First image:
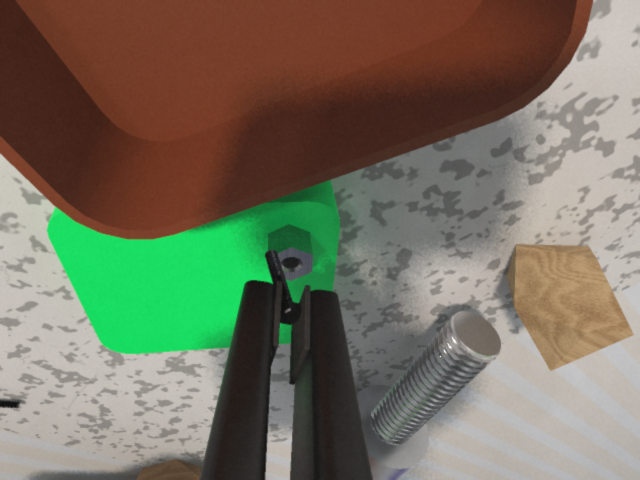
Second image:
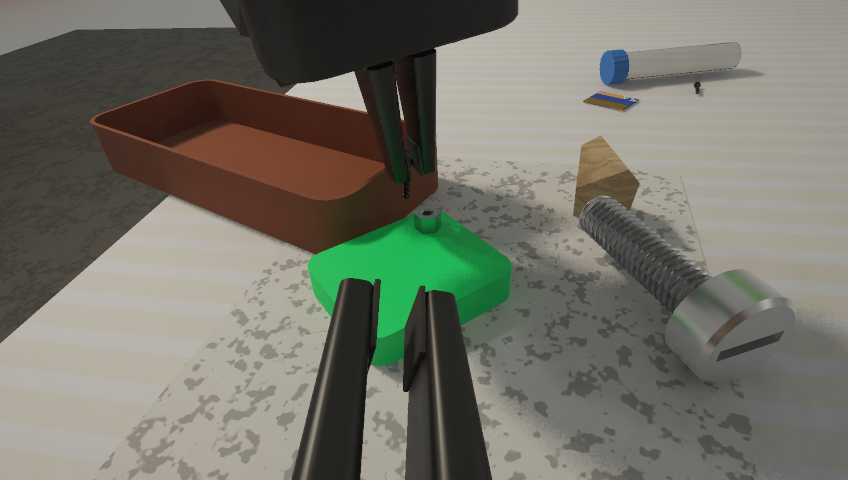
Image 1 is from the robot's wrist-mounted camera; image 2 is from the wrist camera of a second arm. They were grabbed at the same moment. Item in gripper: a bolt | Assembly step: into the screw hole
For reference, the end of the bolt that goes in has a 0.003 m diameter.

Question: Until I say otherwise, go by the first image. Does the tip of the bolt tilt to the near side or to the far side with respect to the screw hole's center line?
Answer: far side

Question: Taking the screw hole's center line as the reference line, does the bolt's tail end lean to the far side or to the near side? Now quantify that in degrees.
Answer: near side, 2 deg

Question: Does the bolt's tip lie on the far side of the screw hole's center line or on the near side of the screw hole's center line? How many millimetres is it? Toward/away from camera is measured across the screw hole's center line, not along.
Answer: near side, 9.9 mm

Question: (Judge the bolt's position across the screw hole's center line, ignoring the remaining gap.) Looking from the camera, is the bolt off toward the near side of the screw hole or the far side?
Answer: Near side

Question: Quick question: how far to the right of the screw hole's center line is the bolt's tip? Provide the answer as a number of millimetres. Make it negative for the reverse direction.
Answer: -4.6

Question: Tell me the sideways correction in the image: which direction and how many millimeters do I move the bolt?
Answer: Right, 4.6 mm

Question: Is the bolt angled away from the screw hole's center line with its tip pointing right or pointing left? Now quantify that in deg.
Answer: left, 10 deg

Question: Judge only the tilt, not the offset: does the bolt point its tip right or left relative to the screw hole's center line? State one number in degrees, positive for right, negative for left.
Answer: -10

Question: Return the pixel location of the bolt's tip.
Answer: [270, 253]

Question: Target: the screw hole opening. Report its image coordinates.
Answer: [291, 264]

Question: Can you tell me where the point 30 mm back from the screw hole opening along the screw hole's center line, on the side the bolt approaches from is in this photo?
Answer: [301, 370]

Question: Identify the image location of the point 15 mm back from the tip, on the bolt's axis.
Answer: [285, 302]

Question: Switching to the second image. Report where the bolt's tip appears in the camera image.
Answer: [406, 197]

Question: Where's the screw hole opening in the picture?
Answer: [427, 212]

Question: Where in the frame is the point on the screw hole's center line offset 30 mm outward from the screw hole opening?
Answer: [423, 153]

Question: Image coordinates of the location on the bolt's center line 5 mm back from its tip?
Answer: [406, 188]

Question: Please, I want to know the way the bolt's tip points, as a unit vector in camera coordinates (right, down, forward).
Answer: [-0.06, 0.88, 0.48]

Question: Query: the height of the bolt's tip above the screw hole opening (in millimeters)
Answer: 5.1 mm

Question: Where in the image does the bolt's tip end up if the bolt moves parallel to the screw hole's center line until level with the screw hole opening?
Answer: [406, 207]

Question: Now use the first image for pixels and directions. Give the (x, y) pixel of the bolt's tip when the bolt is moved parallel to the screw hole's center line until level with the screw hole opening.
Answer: [270, 238]

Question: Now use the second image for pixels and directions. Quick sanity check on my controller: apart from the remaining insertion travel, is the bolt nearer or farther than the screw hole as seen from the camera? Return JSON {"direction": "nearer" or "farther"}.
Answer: {"direction": "farther"}

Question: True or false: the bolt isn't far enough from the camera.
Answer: False

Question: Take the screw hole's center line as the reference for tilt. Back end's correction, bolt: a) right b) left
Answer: b

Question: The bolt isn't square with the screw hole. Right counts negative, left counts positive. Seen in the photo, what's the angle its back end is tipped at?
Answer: -7°
